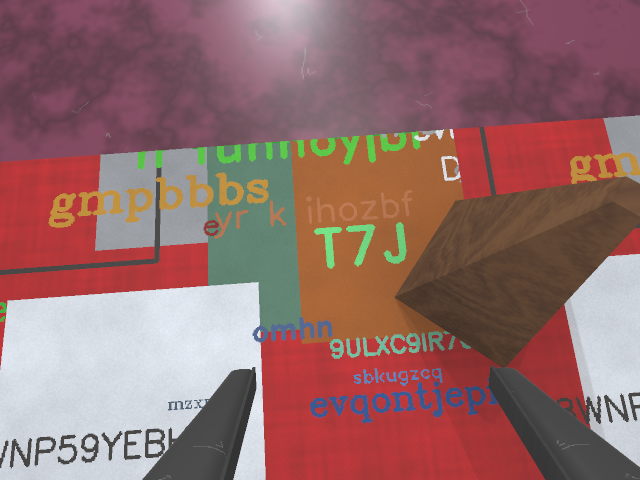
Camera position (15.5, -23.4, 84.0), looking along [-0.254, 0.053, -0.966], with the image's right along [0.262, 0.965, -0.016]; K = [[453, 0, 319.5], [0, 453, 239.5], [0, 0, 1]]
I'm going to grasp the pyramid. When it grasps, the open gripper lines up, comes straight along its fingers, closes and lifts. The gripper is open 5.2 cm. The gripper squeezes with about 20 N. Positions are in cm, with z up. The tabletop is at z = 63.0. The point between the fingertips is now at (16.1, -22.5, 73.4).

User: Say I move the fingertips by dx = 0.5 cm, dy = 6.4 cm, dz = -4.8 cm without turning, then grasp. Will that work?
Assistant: No.

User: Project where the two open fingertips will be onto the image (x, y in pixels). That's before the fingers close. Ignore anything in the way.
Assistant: (470, 334) and (628, 333)

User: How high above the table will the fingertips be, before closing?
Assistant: 5.6 cm

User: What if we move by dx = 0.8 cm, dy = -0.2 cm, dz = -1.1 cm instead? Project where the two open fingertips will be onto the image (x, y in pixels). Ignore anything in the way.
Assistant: (260, 409) and (476, 408)
